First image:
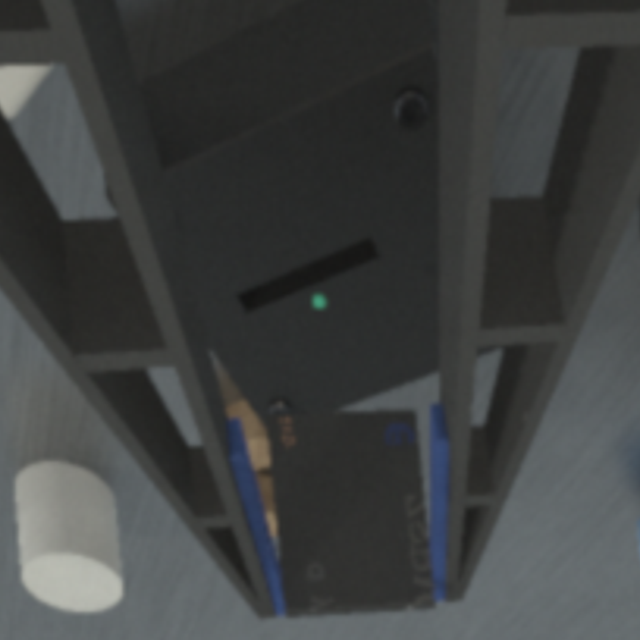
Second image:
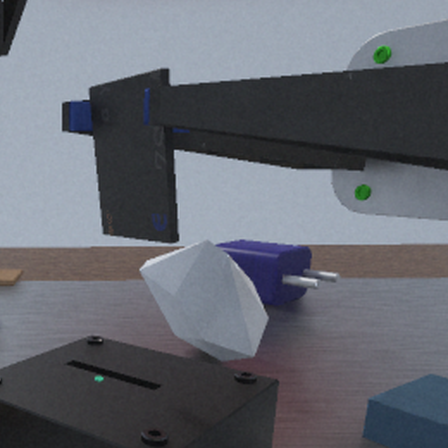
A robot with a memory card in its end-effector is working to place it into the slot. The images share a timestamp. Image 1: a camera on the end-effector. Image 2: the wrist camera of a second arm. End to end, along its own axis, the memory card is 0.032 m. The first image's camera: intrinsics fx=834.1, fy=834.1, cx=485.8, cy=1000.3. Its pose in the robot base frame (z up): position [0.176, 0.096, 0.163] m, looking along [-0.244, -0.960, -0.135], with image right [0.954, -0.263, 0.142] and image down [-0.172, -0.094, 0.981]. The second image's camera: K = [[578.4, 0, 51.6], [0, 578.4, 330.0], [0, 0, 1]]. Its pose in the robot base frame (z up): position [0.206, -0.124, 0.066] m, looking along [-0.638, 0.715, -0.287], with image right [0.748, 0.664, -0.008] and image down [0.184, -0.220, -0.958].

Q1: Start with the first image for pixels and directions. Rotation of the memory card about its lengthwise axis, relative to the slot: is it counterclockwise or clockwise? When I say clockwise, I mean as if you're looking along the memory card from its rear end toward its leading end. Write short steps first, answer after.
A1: Across its leading end, its midline runs from [266, 418] to [415, 412]
Matched to the slot, that would run from [274, 435] to [411, 394]
So it's rolled about 19° clockwise
Final answer: clockwise

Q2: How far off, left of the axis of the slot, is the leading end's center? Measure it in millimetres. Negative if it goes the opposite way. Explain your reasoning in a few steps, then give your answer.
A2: Leading end at [341, 415], slot at [306, 276]
Gap along the axis ≈ 31.3 mm
Pushed straight in, it lands at [319, 248]
Its miss has a component of 15.8 px right
Scale that way ≈ 5.97 px/mm
Offset = 15.8 / 5.97 = 2.6 mm
Final answer: -2.6

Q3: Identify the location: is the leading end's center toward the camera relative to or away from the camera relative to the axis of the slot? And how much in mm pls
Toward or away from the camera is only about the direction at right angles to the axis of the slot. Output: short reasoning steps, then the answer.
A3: The first image: leading end at [341, 415], slot at [306, 276]
The second image: leading end at [138, 238], slot at [111, 374]
Let g be the gap along the axis, d the offset away from the first image's camera, and s the offset to the right in the first image
s ≈ 2.6 mm
In the first image it looks 17.0 mm out along the axis: 0.65 g + 0.76 d - 0.01 s = 17.0
In the second image it looks 29.4 mm out along the axis: 0.93 g - 0.2 d - 0.29 s = 29.4
Solving: g = 31.5 mm, d = -4.5 mm
Final answer: toward, 4.5 mm

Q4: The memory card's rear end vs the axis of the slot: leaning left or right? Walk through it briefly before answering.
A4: Leading end at [341, 415]
30 mm back along its center line: [359, 598]
If it were straight, that would be at [364, 585]
The difference has a component of 6.1 px left
At about 6.34 px/mm, that's 6.1 / 6.34 = 1.0 mm
Its rear end leans asin(1.0 / 30) = 2° that way, so its leading end points right
Final answer: left

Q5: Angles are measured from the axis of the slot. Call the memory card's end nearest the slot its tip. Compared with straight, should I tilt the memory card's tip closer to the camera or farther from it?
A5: Farther from the camera.

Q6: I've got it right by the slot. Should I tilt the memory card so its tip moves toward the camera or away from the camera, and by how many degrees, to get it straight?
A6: Tip away from the camera, 7°
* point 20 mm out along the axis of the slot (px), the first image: [320, 379]
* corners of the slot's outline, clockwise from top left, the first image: [235, 294], [371, 236], [379, 257], [246, 313]
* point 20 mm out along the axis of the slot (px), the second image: [112, 289]
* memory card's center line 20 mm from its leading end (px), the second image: [130, 141]
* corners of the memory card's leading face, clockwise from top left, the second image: [102, 234], [110, 233], [179, 242], [171, 244]
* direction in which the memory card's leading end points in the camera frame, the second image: [0.13, 0.94, 0.31]
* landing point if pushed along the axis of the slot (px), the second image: [133, 374]

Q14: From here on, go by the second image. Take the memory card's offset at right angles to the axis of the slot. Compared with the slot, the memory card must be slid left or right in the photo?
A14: Left
